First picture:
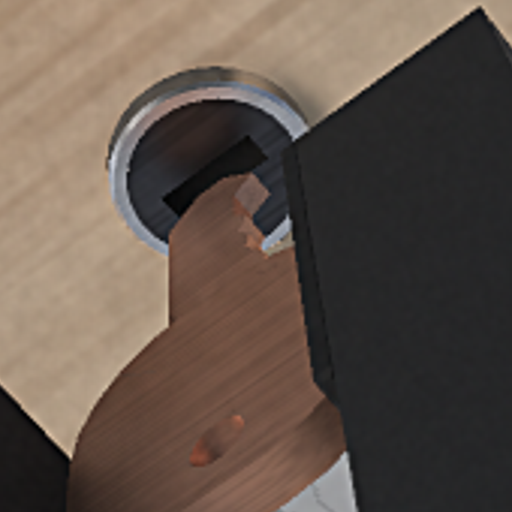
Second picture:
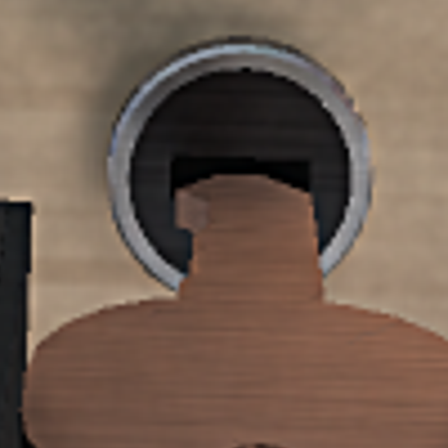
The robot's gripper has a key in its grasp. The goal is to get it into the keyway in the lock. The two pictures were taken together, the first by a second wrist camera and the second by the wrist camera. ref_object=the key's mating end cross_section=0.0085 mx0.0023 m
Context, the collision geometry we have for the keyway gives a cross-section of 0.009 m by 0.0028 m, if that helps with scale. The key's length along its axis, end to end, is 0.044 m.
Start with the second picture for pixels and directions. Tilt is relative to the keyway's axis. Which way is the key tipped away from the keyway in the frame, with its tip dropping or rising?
rising
